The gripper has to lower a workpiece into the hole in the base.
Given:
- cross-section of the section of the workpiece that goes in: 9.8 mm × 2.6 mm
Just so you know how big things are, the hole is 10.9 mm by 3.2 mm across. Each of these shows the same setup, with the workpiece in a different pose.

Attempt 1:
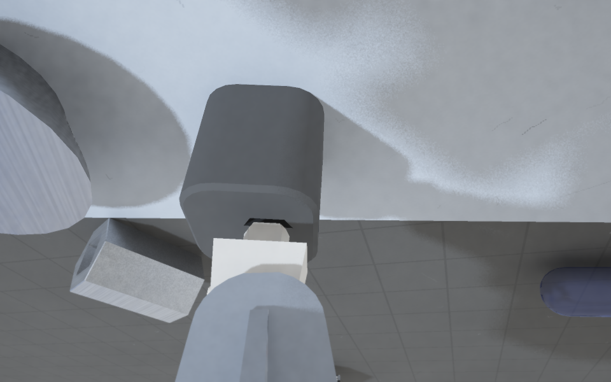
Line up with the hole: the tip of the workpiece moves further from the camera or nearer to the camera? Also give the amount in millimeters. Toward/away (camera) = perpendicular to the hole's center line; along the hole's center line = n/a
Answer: 0.0 mm
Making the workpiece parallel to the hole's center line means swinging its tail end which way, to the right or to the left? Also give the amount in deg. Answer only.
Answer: 0.0 deg
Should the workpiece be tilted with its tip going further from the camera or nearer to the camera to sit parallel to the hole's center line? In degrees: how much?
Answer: 0.3 deg nearer

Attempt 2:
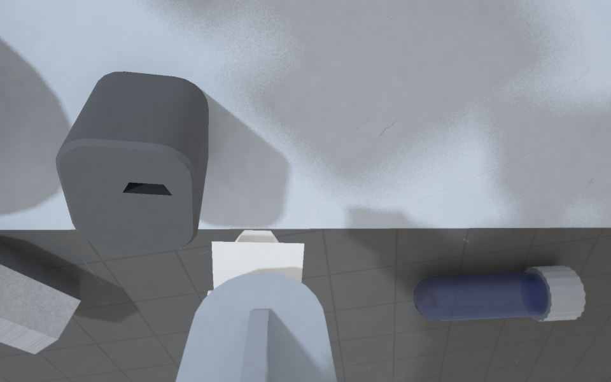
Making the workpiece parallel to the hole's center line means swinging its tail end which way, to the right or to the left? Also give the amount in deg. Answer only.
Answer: 0.7 deg left
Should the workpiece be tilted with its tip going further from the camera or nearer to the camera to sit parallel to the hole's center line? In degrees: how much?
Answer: 3.4 deg further

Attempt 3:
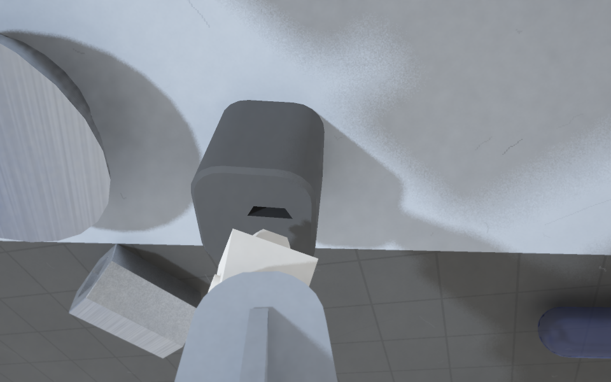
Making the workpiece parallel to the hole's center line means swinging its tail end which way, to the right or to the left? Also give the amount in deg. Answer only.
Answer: 2.4 deg right
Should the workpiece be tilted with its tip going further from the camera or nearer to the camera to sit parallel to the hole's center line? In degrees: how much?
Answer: 0.8 deg further

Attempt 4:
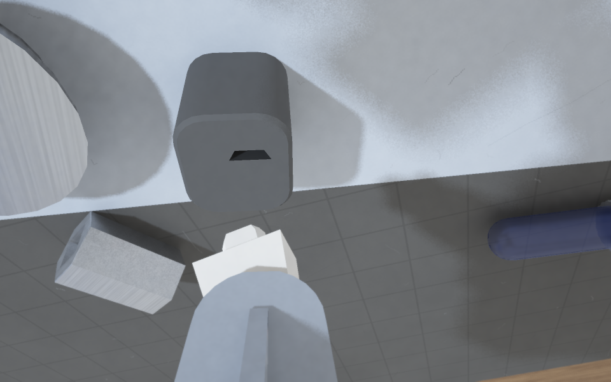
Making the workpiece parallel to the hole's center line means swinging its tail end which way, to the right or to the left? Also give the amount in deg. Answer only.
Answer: 12.7 deg left
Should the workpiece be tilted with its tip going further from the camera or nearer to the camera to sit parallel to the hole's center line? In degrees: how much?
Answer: 3.3 deg further
